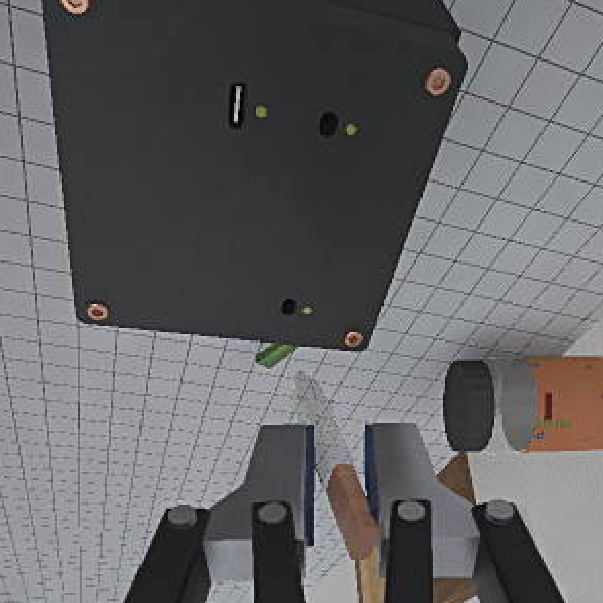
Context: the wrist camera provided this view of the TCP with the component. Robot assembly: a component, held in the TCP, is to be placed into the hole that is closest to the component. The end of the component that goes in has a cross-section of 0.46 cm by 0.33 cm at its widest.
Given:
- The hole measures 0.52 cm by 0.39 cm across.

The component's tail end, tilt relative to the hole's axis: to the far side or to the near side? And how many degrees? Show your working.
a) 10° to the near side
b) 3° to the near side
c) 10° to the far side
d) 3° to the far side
If it were straight, the component would be seen about 45° from end-on
It's seen about 35° from end-on
Its tail end leans 45 - 35 = 10° to the near side, so its tip points to the far side
Answer: a

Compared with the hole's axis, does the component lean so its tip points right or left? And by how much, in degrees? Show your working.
Tip at (299, 378)
50 mm back along its center line: (357, 525)
If it were straight, that would be at (321, 560)
The difference has a component of 38.7 px right
At about 5.28 px/mm, that's 38.7 / 5.28 = 7.3 mm
Its tail end leans asin(7.3 / 50) = 8° that way, so its tip points left
Answer: 8° left

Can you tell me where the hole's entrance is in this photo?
(288, 307)

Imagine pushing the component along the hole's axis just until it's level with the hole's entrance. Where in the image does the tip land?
(292, 310)

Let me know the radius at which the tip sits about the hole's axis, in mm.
1.5
